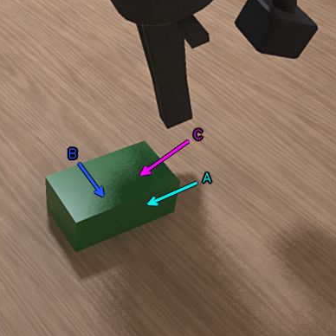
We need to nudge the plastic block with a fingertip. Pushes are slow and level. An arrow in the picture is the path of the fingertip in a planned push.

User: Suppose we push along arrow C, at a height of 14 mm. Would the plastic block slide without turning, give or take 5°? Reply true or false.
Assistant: true
